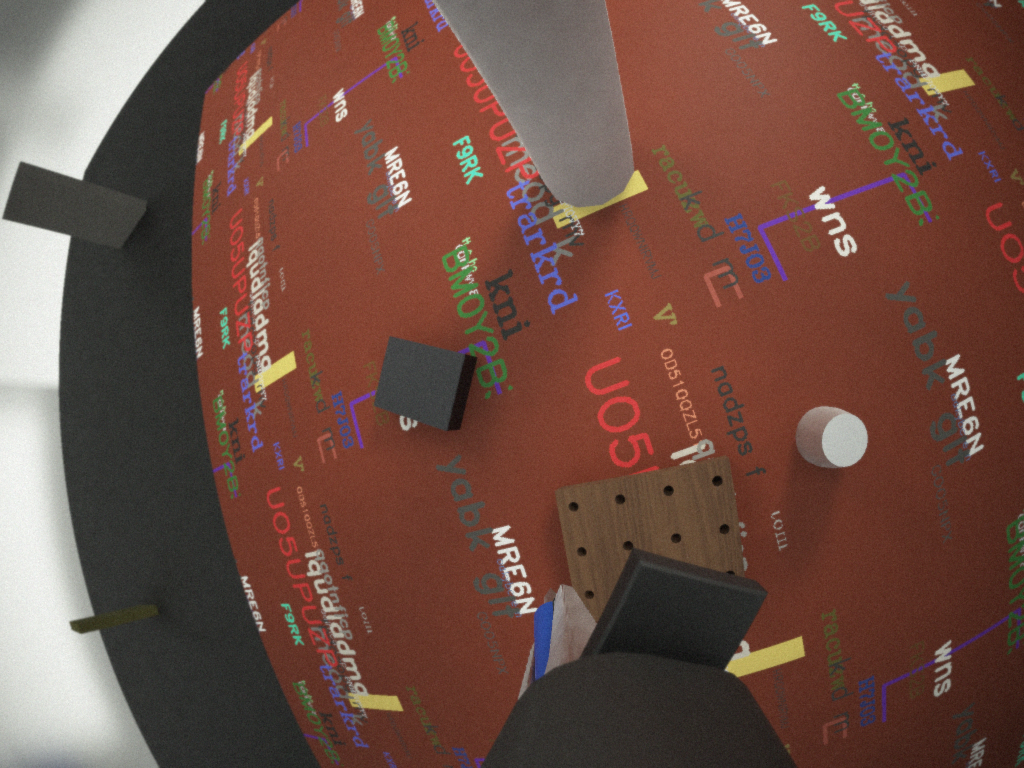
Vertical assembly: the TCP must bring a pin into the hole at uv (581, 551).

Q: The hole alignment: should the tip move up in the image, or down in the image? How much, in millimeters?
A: Down, 9 mm
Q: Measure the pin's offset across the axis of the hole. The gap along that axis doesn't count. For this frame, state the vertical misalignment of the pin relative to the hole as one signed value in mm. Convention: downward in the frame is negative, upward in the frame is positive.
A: +9 mm
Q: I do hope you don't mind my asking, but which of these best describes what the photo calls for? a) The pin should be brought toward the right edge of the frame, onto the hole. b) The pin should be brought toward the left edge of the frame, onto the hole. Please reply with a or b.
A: b
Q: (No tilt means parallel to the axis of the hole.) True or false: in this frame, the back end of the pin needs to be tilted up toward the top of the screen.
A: True
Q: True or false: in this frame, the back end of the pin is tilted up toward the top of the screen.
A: False
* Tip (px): [550, 589]
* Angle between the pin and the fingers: 2°
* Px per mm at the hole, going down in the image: 1.6
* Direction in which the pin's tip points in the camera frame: [0.03, -0.02, 1.00]
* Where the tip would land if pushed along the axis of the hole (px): [591, 538]
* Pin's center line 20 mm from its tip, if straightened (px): [534, 607]
